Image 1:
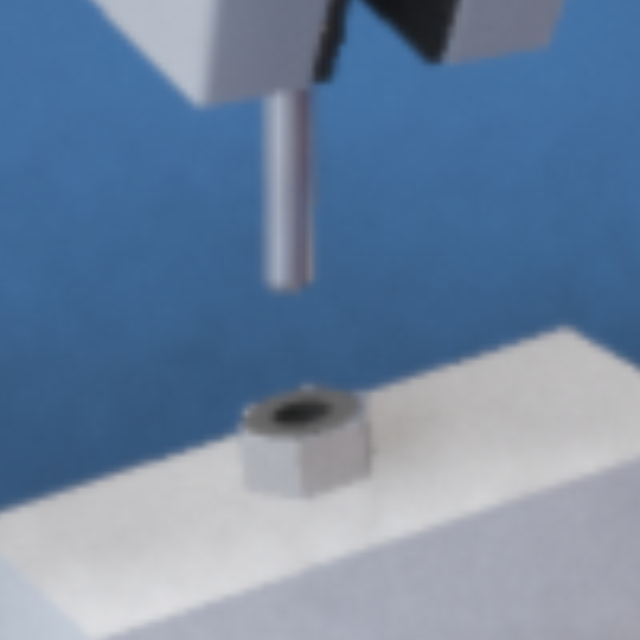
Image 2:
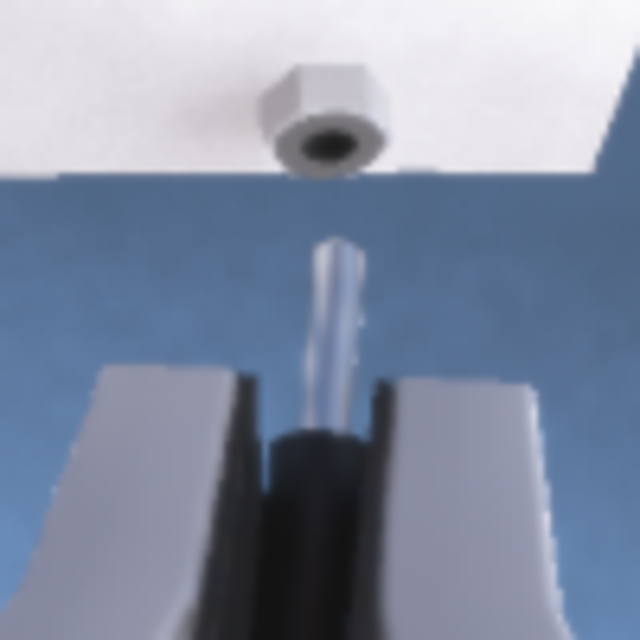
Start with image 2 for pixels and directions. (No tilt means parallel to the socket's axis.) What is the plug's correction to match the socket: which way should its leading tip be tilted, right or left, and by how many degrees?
Left, 9 degrees
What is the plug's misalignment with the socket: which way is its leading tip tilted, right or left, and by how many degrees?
Right, 9 degrees
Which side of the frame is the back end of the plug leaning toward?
Left
